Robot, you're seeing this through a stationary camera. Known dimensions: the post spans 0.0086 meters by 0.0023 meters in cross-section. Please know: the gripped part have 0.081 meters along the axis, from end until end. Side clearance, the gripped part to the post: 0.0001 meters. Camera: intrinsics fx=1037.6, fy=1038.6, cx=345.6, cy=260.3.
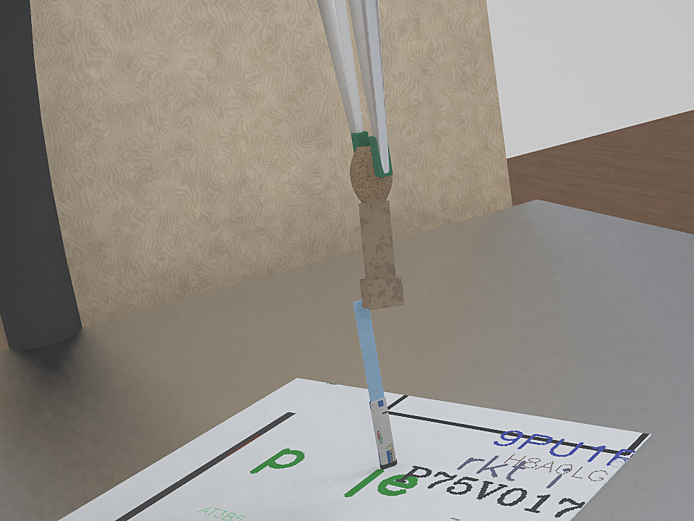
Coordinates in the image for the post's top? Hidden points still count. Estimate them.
(360, 300)
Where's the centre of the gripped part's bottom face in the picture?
(383, 306)
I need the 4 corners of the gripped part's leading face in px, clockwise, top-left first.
(361, 307), (395, 302), (404, 305), (370, 309)
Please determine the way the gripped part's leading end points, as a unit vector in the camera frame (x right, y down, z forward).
[0.09, 0.99, 0.10]
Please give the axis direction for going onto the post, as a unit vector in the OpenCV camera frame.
[0.17, 0.95, 0.27]
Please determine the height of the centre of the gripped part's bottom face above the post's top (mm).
3.4 mm
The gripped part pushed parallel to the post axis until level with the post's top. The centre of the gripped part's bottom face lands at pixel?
(384, 312)
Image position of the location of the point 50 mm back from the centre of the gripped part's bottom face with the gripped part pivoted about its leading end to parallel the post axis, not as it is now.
(367, 211)
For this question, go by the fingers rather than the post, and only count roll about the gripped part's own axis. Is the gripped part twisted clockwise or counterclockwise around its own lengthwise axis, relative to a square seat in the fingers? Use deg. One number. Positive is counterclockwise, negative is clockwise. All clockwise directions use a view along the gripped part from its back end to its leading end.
-3
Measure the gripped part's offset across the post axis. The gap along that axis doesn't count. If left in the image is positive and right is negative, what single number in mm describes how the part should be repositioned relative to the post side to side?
+11.2 mm
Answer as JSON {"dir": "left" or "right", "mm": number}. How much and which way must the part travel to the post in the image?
{"dir": "left", "mm": 11.2}
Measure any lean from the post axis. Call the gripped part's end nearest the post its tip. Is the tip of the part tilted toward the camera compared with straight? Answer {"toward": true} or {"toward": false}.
{"toward": true}
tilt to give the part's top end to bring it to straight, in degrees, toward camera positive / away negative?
+10°
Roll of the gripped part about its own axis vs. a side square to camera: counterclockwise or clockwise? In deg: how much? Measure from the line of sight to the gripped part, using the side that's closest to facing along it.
counterclockwise, 20°
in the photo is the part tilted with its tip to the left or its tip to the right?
left
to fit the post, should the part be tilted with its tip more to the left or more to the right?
right
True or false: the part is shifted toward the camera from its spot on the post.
True
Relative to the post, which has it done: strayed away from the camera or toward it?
toward
